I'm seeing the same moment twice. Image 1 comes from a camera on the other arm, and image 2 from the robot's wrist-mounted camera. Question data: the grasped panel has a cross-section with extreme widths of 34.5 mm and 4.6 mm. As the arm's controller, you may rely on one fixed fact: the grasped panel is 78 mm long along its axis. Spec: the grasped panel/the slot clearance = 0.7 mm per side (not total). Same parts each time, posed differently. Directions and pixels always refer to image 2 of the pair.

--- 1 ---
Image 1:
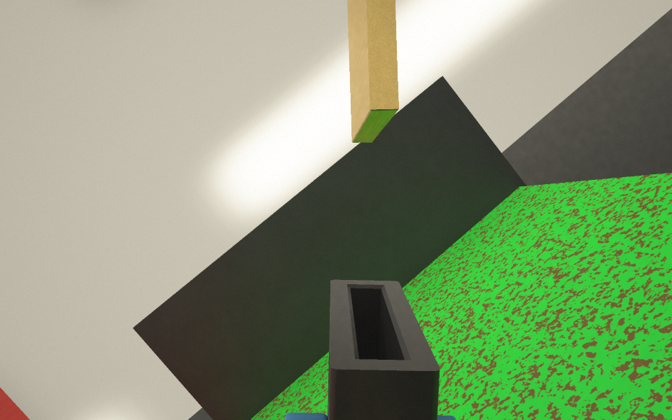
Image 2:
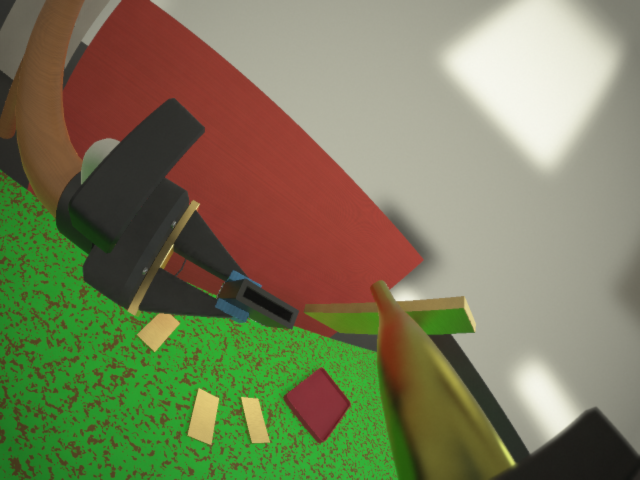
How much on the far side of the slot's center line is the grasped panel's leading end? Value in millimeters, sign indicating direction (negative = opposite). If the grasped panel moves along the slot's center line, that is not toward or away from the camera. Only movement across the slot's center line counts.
17.1
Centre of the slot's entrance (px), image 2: (269, 305)
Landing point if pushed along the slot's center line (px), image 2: (292, 318)
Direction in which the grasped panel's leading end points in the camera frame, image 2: [-0.77, 0.16, 0.62]

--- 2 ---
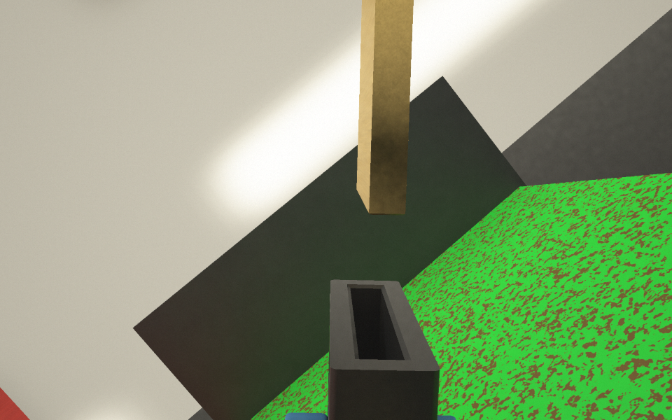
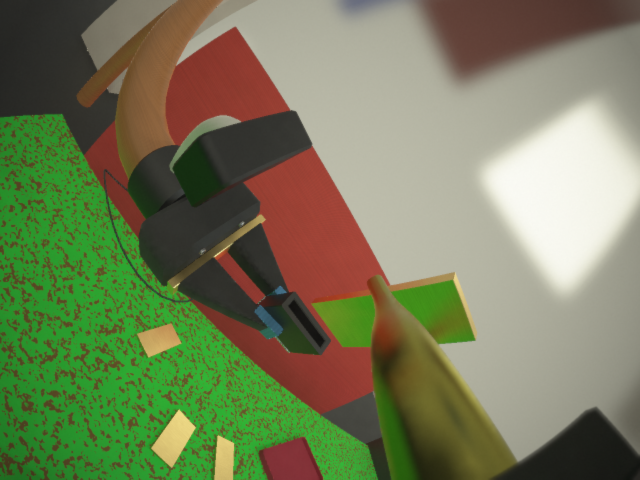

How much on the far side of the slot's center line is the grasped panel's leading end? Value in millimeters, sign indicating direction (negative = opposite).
0.0
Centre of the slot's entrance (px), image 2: (308, 324)
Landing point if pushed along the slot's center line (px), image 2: (308, 324)
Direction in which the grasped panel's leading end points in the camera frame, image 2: [-0.68, 0.26, 0.69]

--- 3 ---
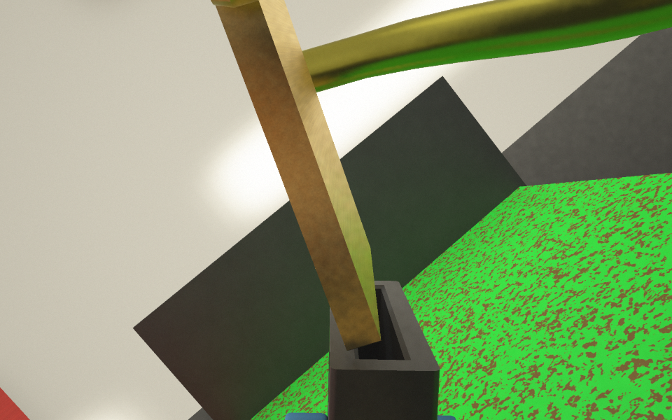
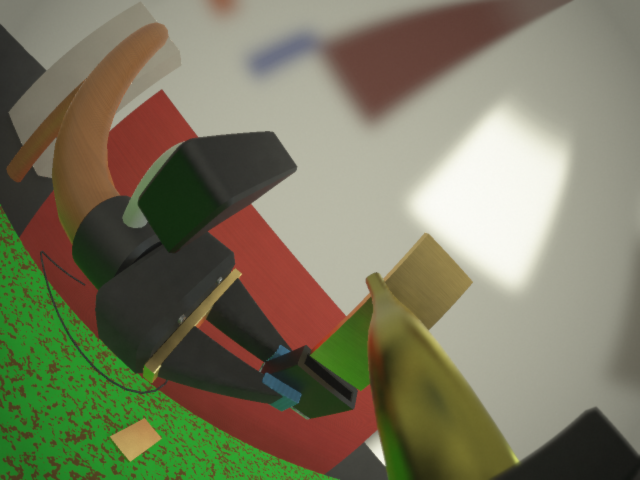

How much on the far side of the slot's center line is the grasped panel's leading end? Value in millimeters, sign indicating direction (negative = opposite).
0.4
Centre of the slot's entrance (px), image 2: (330, 379)
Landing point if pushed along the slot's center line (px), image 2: (329, 374)
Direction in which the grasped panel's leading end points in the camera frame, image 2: [-0.66, 0.74, 0.12]
